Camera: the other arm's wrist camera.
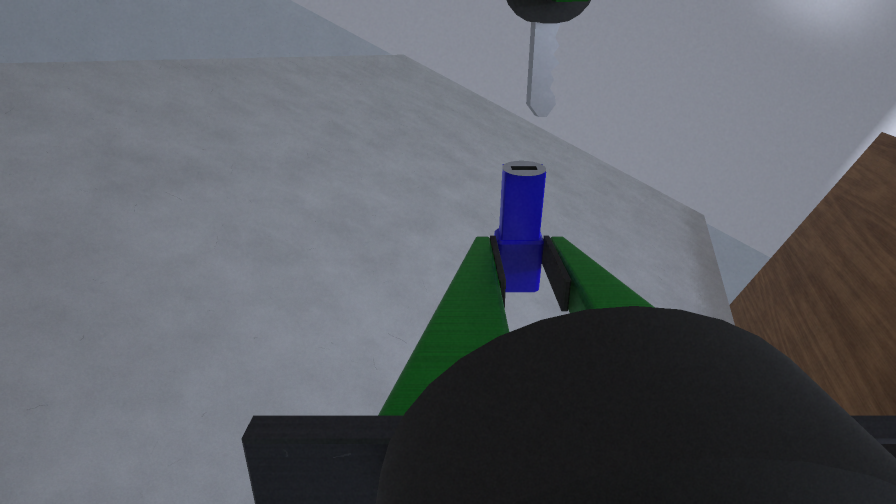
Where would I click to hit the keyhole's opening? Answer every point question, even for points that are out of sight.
(524, 168)
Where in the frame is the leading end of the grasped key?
(540, 116)
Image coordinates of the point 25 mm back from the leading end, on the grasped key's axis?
(548, 7)
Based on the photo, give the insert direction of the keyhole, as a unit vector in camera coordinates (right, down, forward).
[0.00, 0.87, 0.49]
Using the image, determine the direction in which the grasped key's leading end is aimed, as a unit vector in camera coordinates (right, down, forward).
[0.00, 0.91, 0.42]
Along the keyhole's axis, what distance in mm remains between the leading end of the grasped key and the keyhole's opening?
20.0 mm
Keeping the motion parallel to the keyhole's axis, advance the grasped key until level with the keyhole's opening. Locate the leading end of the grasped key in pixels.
(534, 188)
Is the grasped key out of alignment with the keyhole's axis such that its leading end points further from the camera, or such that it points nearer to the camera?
Nearer
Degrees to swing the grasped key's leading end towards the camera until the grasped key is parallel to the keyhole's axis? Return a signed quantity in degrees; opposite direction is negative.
-4.6
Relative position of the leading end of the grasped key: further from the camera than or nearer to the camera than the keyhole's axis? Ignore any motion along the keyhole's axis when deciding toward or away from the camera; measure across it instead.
Nearer
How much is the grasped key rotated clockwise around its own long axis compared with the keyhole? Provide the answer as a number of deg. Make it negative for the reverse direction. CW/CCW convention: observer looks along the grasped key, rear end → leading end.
-14.7
